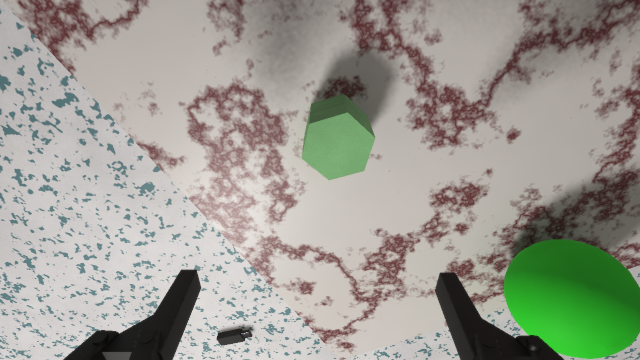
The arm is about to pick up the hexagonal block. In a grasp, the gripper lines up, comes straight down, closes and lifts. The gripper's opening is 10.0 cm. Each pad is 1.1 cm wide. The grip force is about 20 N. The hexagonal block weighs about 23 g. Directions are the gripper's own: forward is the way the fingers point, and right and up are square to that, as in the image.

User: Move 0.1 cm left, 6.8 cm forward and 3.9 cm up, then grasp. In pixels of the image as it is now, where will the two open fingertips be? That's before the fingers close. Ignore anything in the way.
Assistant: (226, 130) and (412, 132)

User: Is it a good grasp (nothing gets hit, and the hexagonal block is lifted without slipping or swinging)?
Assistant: Yes.

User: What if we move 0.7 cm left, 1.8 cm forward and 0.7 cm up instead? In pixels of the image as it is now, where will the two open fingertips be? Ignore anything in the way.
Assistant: (195, 238) and (413, 240)

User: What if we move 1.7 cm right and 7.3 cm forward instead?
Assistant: (265, 186) and (428, 188)

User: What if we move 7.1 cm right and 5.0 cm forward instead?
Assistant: (357, 211) and (539, 213)

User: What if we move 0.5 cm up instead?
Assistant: (197, 269) and (439, 272)

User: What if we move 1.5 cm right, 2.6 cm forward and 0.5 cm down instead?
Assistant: (248, 245) and (448, 248)

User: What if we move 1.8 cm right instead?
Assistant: (243, 279) and (481, 282)
